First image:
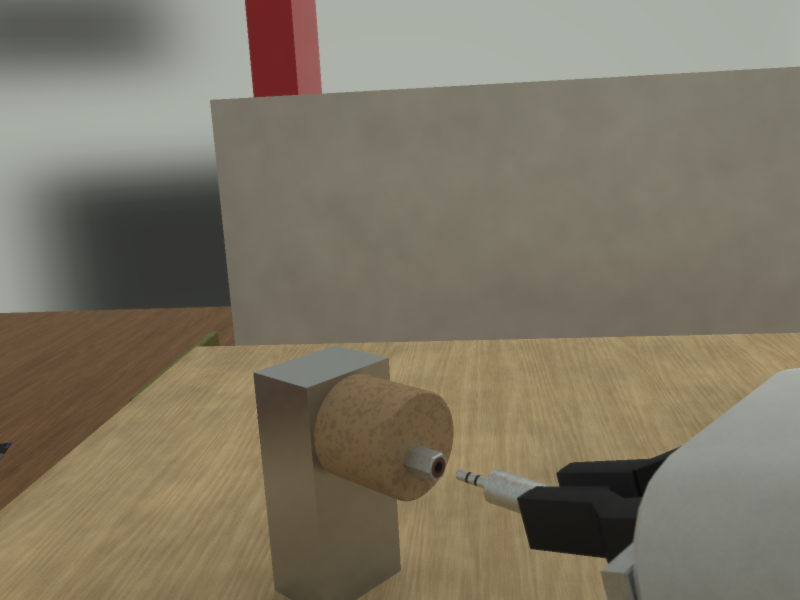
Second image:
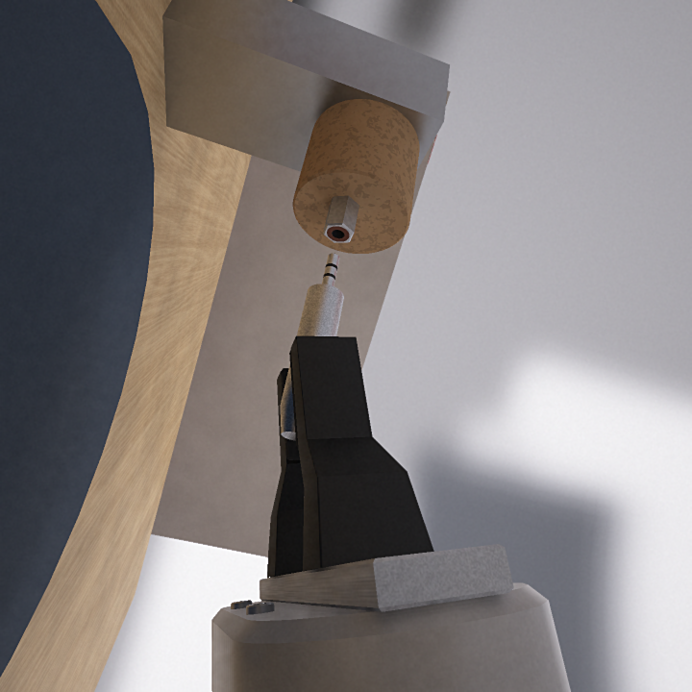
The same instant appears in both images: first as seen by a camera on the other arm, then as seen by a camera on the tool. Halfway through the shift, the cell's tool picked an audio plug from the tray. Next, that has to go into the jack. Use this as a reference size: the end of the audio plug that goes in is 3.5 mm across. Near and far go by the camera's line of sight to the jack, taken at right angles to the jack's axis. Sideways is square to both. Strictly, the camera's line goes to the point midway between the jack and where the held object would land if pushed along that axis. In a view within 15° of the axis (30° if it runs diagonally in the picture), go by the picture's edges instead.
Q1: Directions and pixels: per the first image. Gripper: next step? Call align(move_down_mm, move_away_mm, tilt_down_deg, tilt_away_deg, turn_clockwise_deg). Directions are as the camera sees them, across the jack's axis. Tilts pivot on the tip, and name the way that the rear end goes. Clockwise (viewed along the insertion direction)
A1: align(0.1, 0.2, 0, 0, 0)
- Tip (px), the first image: (458,474)
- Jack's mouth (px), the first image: (438,467)
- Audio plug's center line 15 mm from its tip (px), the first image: (496,486)
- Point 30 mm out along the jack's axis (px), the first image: (514,493)
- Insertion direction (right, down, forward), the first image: [-0.73, -0.12, 0.67]
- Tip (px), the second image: (334,255)
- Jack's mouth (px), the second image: (338,234)
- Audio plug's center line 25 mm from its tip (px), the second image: (318,328)
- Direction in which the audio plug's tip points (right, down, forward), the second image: [0.16, -0.87, 0.47]
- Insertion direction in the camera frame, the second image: [0.16, -0.87, 0.47]
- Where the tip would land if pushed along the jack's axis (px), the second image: (338,234)
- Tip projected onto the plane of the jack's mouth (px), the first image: (438,467)
